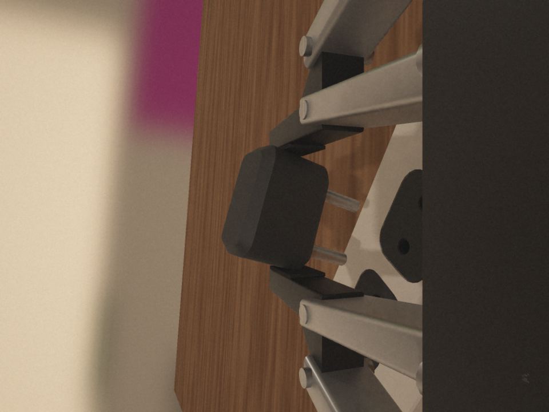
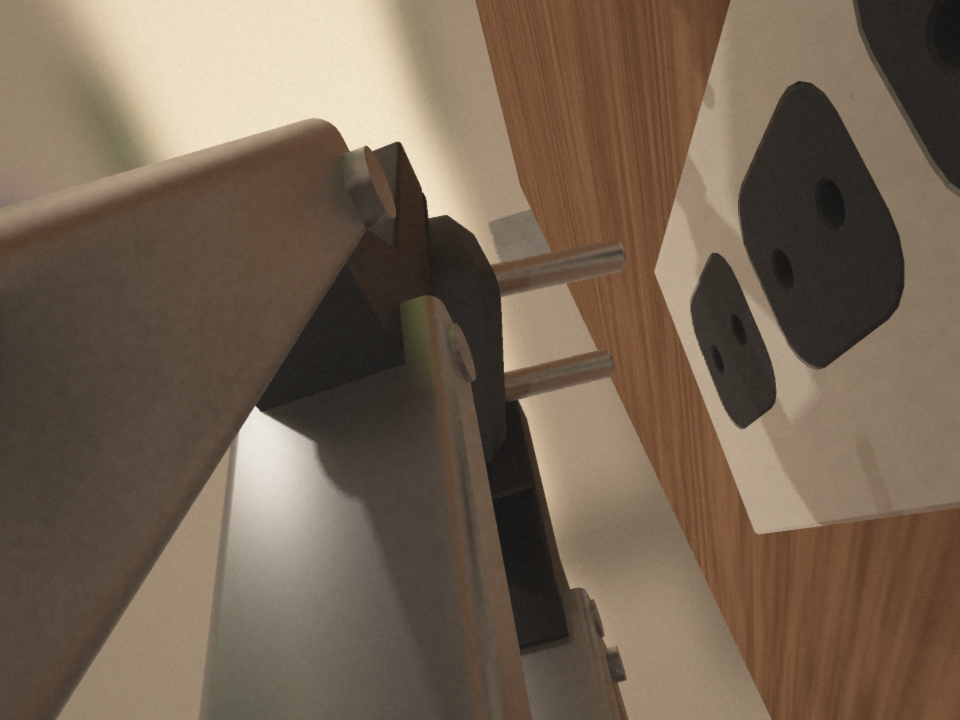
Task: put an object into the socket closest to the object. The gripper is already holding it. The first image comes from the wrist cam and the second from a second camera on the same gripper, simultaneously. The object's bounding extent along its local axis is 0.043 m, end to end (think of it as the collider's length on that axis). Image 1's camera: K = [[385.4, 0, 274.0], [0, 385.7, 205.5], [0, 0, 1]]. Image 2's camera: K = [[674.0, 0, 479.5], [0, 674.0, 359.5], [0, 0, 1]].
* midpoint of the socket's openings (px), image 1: (413, 225)
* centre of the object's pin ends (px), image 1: (350, 232)
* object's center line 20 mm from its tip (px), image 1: (303, 217)
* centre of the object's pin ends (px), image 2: (614, 312)
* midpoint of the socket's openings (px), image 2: (803, 240)
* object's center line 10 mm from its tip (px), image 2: (547, 327)
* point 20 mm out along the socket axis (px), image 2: (656, 284)
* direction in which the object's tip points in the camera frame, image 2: [0.96, -0.22, 0.17]
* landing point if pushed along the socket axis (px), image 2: (793, 258)
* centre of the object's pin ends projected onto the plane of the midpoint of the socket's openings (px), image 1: (408, 237)

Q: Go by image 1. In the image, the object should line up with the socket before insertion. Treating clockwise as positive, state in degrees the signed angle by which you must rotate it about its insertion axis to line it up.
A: +29.5°

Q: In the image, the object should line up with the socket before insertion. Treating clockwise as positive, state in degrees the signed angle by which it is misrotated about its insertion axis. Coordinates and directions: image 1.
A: -29.5°

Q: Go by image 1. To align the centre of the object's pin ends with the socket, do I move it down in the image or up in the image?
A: up

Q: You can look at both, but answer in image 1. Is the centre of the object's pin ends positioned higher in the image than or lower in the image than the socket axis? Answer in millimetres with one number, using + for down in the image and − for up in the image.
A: 4

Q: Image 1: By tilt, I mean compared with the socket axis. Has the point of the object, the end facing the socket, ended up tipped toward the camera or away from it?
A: Away from it

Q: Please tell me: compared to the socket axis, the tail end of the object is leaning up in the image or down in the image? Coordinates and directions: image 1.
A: up

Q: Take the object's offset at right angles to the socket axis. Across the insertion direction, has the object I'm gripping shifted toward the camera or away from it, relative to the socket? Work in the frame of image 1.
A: It has shifted away from the camera.

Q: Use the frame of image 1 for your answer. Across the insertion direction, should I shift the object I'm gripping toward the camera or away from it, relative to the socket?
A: I should shift it toward the camera.
